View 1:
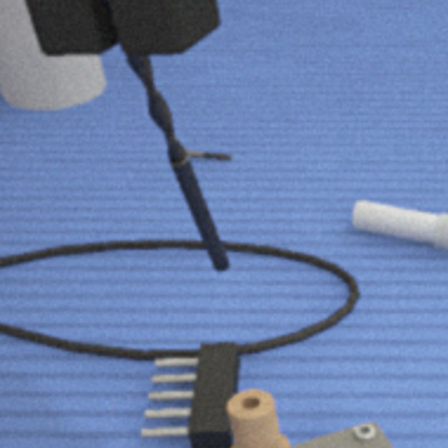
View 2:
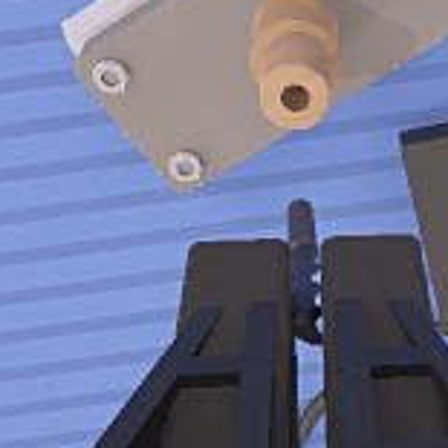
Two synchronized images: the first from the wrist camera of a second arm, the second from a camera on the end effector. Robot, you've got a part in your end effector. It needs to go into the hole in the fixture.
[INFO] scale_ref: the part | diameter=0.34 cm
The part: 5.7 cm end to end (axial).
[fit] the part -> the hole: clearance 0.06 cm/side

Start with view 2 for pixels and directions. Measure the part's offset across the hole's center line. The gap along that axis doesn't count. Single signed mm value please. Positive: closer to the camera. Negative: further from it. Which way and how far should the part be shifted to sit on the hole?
1.7

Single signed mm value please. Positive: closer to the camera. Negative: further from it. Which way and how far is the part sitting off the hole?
-1.7

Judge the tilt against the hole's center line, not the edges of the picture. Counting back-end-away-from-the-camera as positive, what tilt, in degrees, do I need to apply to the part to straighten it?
18 degrees

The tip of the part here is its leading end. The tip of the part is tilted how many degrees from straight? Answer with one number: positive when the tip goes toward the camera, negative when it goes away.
-18°
